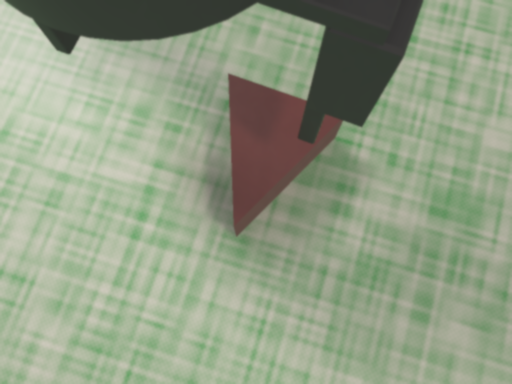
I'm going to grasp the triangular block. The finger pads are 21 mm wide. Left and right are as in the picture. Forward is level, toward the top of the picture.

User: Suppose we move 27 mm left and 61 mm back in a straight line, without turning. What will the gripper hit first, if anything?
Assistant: Nothing
